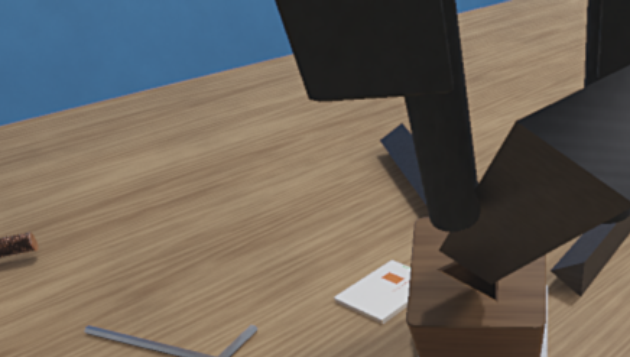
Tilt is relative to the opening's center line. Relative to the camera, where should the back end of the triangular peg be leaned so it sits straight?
Away from the camera

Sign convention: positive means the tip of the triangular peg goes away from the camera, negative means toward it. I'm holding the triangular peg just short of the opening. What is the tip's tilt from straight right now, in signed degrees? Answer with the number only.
23.6

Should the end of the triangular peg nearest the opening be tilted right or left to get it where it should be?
right

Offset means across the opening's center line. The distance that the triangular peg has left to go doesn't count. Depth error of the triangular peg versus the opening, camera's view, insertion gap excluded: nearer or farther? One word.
farther

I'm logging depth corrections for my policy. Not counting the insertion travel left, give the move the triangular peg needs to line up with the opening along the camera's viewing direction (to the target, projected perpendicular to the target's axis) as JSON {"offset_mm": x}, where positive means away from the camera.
{"offset_mm": -1}

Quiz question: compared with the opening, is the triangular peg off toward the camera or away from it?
Away from it
